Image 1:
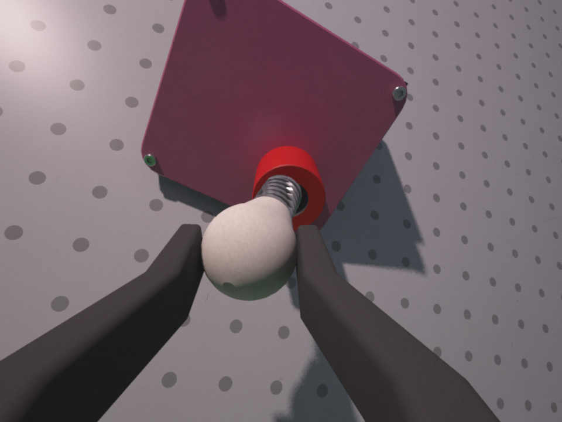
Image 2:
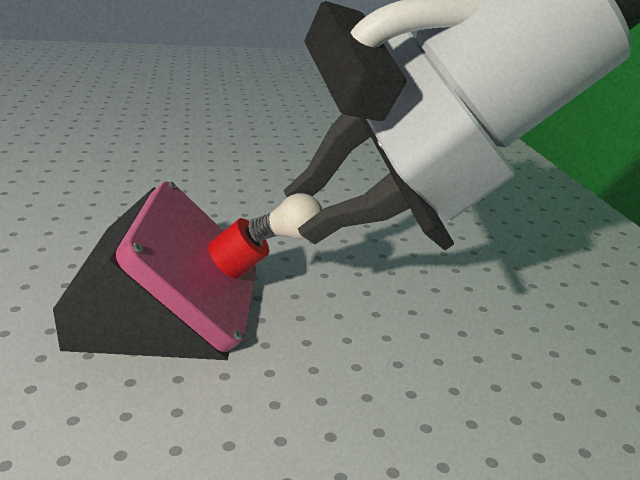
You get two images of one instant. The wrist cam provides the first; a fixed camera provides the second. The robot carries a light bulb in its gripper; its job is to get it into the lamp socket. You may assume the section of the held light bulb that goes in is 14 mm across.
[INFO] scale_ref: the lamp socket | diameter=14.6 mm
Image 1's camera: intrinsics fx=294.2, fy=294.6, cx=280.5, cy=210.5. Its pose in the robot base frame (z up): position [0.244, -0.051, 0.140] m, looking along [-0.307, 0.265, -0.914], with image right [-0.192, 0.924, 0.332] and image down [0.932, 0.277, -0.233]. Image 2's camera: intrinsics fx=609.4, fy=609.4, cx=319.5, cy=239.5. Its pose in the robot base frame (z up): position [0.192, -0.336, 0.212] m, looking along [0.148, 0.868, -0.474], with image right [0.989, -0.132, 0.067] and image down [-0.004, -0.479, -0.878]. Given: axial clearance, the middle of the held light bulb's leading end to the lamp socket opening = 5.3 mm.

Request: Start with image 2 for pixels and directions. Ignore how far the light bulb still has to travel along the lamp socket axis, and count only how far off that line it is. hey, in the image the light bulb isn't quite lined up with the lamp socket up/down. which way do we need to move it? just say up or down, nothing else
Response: down
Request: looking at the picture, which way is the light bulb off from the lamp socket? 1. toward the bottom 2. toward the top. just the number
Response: 2
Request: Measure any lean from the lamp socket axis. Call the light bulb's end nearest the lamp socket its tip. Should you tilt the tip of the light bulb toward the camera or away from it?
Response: toward
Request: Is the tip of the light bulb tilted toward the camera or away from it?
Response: away
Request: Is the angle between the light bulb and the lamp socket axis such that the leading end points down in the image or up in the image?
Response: Up
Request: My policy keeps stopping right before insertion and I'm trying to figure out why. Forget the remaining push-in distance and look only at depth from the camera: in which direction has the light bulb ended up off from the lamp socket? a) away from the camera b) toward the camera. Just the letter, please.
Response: b
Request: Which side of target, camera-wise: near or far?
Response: Near.
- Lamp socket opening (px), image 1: (288, 199)
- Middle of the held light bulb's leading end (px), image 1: (283, 191)
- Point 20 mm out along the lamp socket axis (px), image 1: (290, 228)
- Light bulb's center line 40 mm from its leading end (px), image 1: (234, 279)
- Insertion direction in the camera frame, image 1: [-0.01, -0.47, 0.88]
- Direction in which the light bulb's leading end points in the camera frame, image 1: [0.30, -0.58, 0.76]
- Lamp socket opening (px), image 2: (253, 236)
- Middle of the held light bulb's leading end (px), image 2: (254, 230)
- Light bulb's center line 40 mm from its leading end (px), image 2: (316, 211)
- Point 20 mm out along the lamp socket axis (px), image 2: (278, 216)
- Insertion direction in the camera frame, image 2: [-0.76, 0.57, 0.31]
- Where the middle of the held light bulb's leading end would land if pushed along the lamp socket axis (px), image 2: (248, 235)
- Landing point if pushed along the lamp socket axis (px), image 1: (282, 185)
